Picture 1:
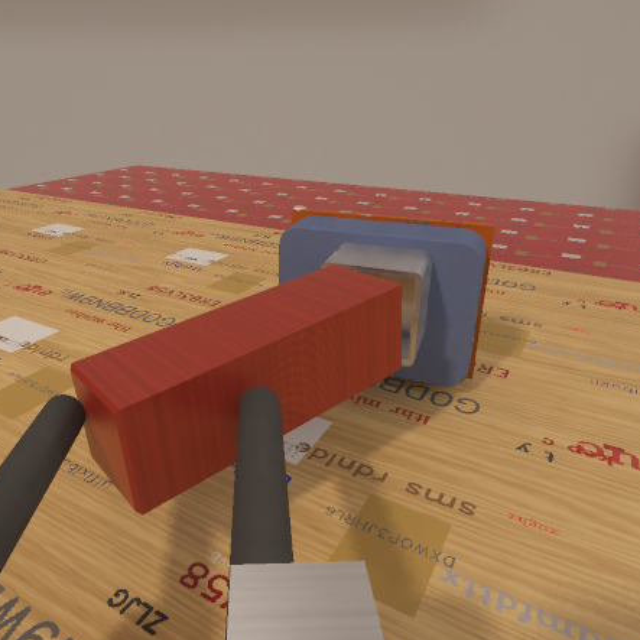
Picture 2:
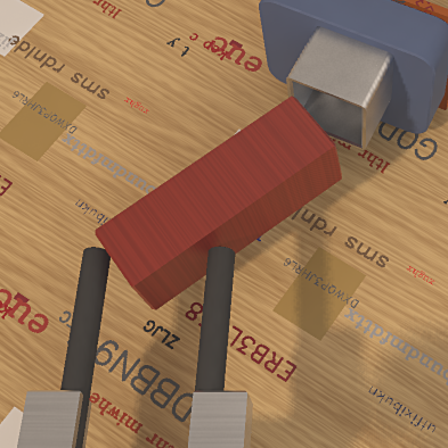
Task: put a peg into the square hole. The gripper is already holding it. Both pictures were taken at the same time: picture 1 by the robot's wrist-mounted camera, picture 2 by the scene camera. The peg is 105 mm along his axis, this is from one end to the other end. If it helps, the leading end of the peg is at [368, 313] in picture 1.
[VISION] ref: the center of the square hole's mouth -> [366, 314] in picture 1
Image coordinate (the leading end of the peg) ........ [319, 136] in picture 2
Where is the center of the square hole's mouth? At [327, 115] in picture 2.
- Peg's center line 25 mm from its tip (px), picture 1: [318, 336]
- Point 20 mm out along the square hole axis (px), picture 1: [354, 334]
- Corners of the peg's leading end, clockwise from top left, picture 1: [337, 267], [401, 286], [400, 363], [340, 337]
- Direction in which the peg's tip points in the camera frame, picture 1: [0.80, -0.29, 0.53]
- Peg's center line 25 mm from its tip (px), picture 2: [274, 168]
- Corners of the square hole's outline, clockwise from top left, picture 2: [291, 81], [360, 108], [360, 146], [295, 121]
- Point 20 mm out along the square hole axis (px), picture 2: [308, 149]
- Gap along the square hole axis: 15 mm
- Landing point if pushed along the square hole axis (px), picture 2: [333, 110]
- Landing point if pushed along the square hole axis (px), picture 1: [377, 299]
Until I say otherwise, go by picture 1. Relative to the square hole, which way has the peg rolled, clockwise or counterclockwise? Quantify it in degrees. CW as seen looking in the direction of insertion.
3° counterclockwise
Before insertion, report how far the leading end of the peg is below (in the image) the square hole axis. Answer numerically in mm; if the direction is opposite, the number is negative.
-7
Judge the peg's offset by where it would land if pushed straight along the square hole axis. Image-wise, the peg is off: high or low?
High
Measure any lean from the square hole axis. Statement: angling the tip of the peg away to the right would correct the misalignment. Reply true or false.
false
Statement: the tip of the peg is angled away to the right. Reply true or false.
true
